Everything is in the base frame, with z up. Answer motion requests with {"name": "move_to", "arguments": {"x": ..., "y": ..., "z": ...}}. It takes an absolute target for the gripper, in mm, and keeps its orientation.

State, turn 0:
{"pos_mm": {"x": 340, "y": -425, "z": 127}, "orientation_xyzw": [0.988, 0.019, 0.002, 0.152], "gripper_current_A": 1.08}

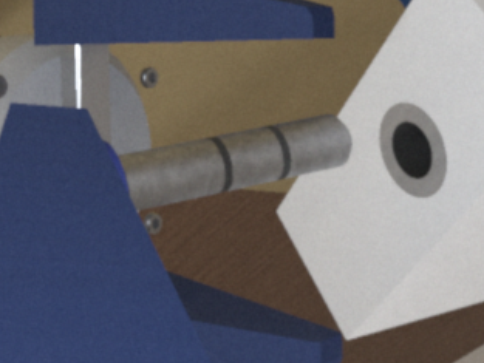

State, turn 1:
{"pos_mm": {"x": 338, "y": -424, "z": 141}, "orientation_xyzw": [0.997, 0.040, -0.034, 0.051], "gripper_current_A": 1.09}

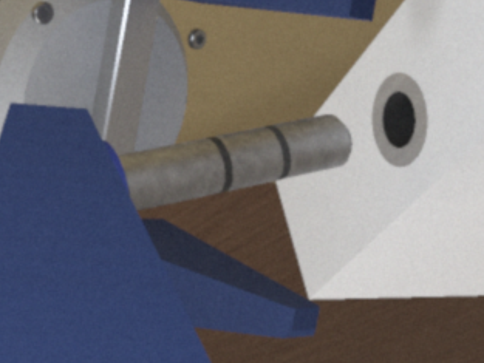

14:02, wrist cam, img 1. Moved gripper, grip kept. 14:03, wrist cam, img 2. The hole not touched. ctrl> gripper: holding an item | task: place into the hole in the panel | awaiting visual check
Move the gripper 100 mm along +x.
{"name": "move_to", "arguments": {"x": 438, "y": -424, "z": 141}}

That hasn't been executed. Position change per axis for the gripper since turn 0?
{"x": -2, "y": 1, "z": 14}

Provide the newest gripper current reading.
1.09 A
